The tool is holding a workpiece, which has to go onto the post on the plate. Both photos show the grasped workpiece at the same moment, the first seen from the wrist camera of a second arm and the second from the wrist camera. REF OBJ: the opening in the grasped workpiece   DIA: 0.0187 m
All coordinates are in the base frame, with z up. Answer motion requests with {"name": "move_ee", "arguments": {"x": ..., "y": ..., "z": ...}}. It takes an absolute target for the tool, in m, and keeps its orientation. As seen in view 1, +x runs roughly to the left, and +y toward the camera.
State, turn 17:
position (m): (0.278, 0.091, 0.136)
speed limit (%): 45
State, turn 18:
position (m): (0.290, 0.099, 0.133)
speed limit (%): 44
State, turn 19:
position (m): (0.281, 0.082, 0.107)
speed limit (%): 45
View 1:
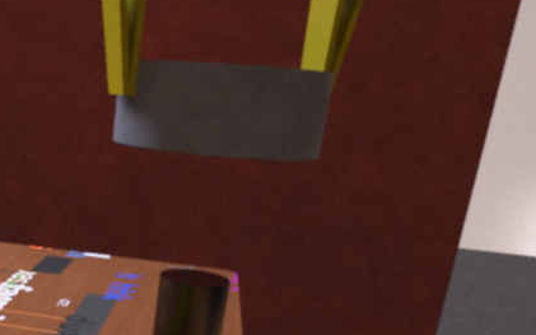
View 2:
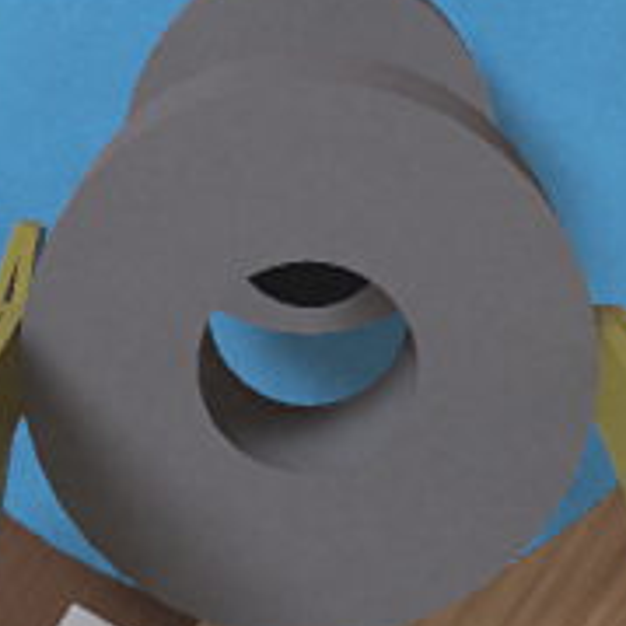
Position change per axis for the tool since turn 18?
(-0.009, -0.017, -0.026)

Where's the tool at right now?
(0.281, 0.082, 0.107)

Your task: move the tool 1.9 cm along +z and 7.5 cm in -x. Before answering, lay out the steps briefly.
Now at (0.281, 0.082, 0.107)
Move by (-0.075, 0.000, 0.019)
x: 0.281 - 0.075 = 0.206
y: 0.082 + 0.000 = 0.082
z: 0.107 + 0.019 = 0.126
Final answer: {"name": "move_ee", "arguments": {"x": 0.206, "y": 0.082, "z": 0.126}}
